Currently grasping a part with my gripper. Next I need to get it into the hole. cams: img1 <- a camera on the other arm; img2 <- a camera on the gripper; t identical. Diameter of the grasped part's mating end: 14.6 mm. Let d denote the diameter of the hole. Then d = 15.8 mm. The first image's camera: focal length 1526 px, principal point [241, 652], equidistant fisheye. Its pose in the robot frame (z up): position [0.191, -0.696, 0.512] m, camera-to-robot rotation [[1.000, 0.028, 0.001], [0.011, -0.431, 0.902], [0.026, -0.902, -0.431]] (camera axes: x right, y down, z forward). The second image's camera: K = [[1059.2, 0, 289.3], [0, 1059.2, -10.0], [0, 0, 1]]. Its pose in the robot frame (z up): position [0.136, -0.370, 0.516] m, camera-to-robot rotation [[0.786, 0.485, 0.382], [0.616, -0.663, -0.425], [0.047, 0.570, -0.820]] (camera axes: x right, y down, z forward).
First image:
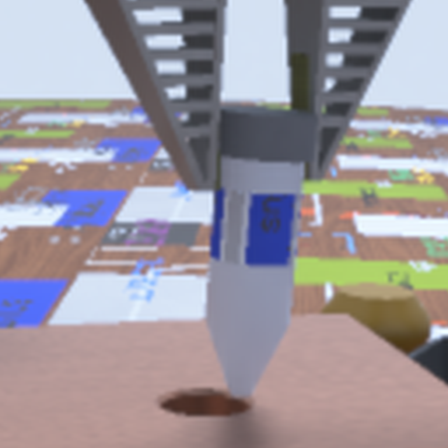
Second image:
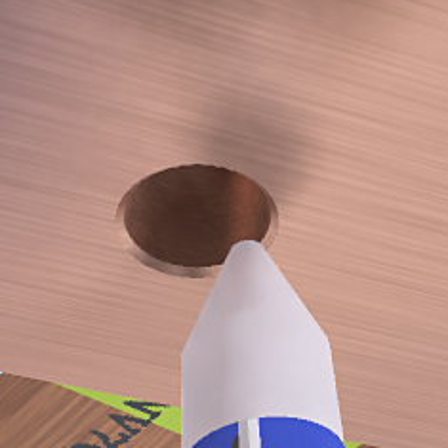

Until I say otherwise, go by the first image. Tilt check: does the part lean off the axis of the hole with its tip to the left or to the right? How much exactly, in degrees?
Left, 3 deg
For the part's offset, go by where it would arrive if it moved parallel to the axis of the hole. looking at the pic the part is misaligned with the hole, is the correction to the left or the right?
to the left
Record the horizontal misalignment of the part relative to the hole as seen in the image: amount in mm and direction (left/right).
6 mm right
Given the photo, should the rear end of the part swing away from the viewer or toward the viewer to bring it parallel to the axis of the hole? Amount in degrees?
Toward, 1 deg
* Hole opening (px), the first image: [205, 402]
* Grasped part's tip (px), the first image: [240, 394]
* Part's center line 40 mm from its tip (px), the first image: [260, 165]
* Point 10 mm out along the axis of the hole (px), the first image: [206, 346]
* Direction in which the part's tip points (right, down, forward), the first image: [-0.08, 0.90, 0.42]
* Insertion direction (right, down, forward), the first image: [-0.03, 0.90, 0.43]
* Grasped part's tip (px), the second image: [247, 251]
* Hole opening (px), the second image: [197, 223]
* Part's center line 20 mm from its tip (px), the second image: [261, 421]
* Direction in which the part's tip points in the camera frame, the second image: [-0.10, -0.59, 0.80]
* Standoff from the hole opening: 1 mm
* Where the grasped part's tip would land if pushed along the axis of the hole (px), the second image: [246, 242]
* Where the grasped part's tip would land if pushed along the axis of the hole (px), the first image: [240, 402]
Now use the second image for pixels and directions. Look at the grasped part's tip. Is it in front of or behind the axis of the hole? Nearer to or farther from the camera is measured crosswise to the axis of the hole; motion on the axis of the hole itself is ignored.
Behind
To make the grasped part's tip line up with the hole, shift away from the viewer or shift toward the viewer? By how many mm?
Toward, 3 mm
